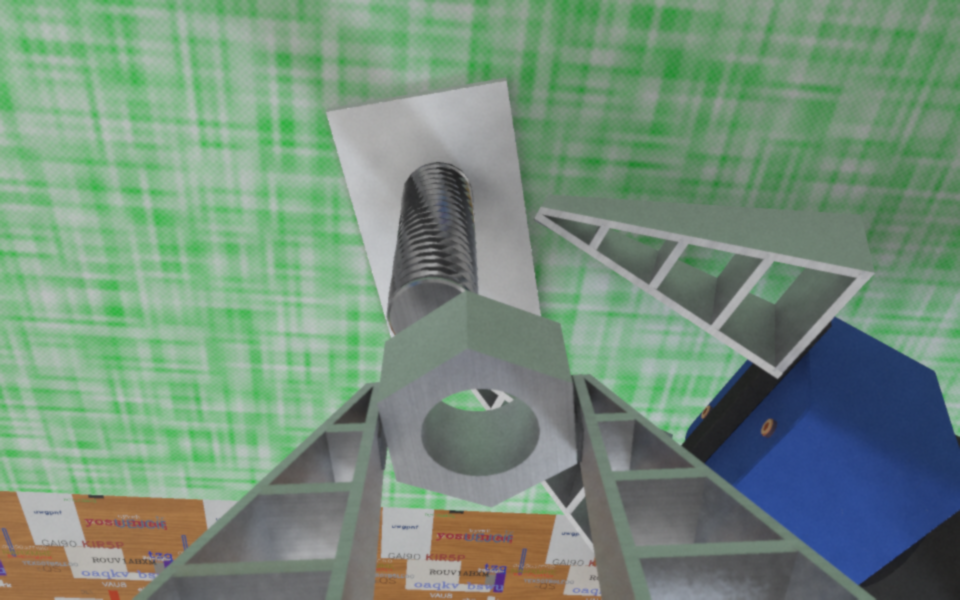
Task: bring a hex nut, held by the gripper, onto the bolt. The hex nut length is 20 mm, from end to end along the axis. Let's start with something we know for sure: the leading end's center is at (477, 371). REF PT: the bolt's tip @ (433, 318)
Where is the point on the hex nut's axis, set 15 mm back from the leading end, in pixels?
(479, 416)
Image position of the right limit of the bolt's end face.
(475, 318)
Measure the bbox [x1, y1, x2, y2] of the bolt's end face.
[390, 282, 475, 352]
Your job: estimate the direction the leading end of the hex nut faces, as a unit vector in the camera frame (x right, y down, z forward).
[-0.03, -0.55, 0.83]
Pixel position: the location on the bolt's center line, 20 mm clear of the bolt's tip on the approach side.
(430, 368)
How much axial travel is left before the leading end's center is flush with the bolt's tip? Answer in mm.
23.3 mm
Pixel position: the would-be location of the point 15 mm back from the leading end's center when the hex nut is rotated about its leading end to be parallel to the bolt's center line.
(479, 416)
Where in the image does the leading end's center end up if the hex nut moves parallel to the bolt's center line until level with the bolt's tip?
(475, 312)
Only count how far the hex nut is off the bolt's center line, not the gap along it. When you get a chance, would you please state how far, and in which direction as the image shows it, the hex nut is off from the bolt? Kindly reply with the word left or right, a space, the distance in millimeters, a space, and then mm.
right 10.7 mm
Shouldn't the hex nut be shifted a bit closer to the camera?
No
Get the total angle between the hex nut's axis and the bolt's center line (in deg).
0
